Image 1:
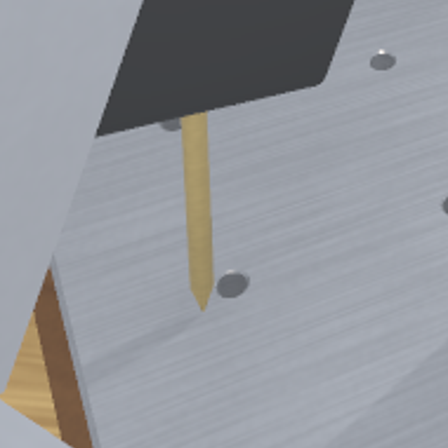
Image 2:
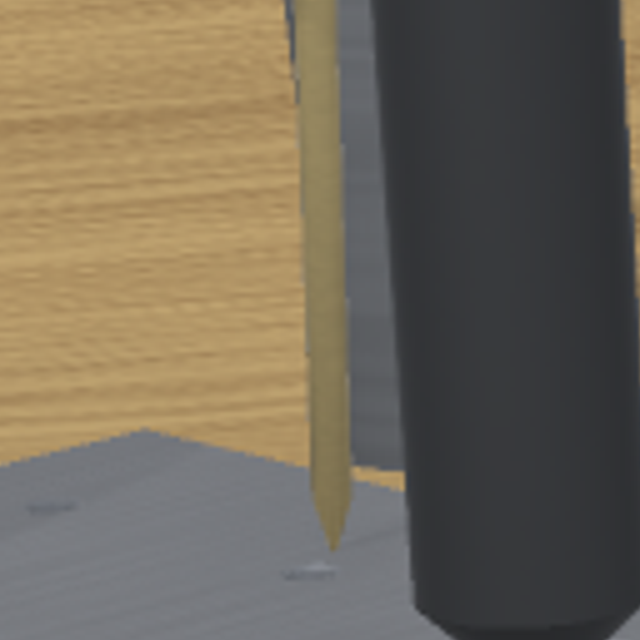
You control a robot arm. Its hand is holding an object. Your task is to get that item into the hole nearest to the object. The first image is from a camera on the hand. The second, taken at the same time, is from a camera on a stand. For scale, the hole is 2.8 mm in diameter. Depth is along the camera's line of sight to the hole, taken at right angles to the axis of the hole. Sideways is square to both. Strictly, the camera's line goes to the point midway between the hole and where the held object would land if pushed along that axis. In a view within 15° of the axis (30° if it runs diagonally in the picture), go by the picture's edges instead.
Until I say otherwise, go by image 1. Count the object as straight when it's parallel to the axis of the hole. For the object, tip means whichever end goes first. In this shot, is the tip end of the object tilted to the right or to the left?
It's tilted to the left.

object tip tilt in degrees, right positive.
-5

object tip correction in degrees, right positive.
5

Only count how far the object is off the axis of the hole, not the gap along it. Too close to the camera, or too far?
Too close.

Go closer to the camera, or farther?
Farther.

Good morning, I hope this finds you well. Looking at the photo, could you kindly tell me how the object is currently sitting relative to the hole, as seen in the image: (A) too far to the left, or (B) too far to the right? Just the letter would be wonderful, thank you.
A

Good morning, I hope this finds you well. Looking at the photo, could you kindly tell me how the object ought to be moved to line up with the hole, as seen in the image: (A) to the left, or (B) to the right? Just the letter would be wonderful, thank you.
B

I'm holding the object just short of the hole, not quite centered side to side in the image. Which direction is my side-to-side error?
Leftward.

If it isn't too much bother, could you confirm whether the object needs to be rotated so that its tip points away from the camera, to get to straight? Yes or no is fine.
Yes

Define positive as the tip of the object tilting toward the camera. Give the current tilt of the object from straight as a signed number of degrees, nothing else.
13

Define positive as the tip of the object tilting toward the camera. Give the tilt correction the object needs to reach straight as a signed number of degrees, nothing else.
-13
